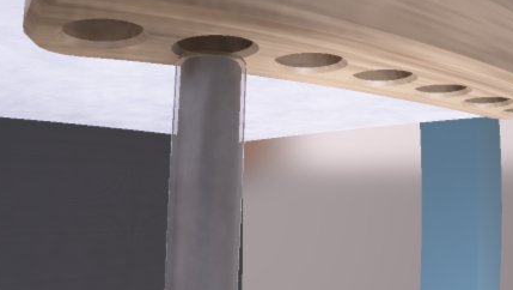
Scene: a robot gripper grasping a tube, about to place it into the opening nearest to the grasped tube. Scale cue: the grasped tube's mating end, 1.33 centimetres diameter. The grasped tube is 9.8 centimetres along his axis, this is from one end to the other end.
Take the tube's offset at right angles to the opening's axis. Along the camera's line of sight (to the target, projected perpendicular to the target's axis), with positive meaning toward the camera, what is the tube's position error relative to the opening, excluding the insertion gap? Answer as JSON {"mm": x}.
{"mm": -1.6}
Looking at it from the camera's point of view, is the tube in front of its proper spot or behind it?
behind
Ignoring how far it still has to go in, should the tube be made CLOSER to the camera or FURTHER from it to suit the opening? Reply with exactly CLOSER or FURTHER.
CLOSER
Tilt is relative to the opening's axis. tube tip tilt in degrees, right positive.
3
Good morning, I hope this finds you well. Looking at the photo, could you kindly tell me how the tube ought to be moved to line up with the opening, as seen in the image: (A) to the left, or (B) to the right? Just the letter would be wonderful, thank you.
B
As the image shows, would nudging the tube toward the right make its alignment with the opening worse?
No
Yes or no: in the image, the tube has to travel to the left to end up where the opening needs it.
No
